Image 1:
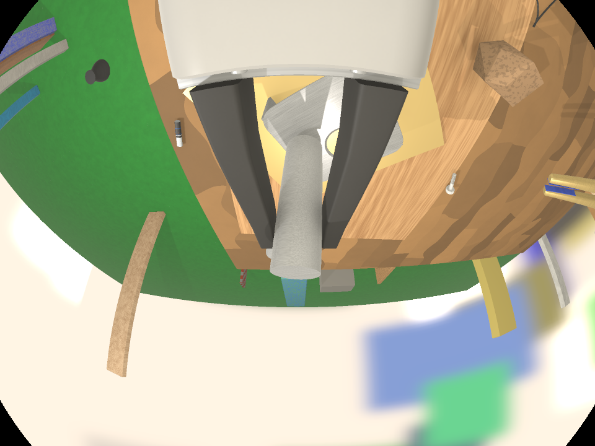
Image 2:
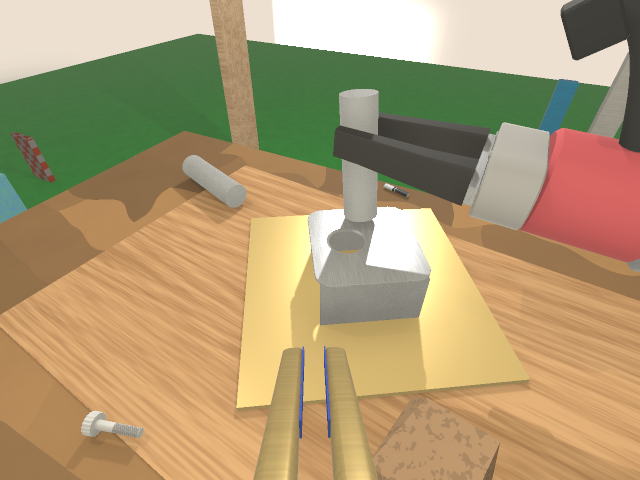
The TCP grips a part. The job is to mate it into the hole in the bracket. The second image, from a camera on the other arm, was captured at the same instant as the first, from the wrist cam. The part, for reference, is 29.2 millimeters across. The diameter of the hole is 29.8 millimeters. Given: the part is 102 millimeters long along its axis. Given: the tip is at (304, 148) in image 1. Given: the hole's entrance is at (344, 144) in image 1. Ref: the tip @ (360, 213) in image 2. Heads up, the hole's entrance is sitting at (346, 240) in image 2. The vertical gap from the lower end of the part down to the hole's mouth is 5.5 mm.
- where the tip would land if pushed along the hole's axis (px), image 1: (304, 145)
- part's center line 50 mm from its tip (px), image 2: (359, 160)
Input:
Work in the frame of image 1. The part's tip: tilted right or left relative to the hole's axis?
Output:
right
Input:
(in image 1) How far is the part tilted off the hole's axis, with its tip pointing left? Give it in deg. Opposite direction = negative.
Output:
-5
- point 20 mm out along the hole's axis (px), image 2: (348, 221)
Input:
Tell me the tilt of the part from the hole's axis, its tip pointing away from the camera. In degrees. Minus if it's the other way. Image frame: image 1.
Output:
-6
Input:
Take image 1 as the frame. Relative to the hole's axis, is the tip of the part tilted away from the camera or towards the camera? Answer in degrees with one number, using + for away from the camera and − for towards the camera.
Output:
-6
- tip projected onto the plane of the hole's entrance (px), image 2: (359, 218)
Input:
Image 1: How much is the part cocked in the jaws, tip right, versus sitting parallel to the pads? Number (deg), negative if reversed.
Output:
4
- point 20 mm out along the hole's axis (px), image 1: (348, 158)
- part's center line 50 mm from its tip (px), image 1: (300, 197)
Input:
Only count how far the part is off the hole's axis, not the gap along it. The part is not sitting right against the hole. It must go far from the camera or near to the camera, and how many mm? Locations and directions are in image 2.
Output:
Near to the camera, by 32.4 mm.
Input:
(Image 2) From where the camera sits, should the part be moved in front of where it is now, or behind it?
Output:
in front
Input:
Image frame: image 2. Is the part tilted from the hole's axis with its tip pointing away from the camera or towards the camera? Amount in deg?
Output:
towards, 6°
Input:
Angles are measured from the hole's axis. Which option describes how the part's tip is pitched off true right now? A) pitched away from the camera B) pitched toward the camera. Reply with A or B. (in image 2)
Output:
B
